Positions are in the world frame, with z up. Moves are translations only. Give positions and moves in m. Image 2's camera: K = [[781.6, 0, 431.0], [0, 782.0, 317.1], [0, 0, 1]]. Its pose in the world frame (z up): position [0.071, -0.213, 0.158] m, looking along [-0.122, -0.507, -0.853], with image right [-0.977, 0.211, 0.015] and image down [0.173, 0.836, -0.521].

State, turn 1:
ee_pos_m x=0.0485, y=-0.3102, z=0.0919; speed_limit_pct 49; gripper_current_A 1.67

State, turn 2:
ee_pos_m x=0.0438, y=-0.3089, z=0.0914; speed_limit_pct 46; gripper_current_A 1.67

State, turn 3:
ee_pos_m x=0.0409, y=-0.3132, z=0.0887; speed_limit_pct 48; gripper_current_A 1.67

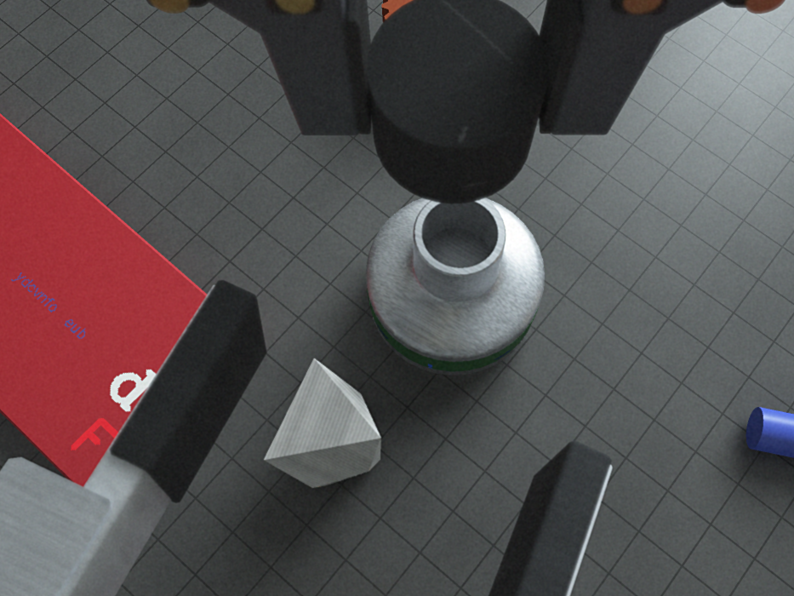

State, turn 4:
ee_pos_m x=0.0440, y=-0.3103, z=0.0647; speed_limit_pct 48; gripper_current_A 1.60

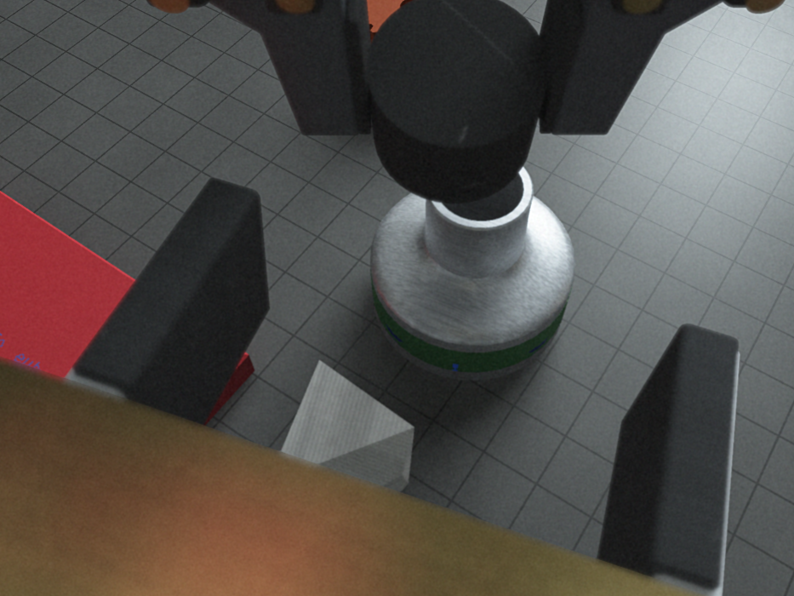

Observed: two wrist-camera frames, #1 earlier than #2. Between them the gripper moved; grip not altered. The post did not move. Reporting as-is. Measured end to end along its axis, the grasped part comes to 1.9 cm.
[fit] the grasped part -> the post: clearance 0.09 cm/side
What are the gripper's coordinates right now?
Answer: x=0.0440, y=-0.3103, z=0.0647

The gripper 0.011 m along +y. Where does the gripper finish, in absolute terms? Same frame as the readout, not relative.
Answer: x=0.0440, y=-0.2993, z=0.0647

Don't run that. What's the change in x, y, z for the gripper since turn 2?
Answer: x=0.0002, y=-0.0014, z=-0.0267

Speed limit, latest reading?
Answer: 48%
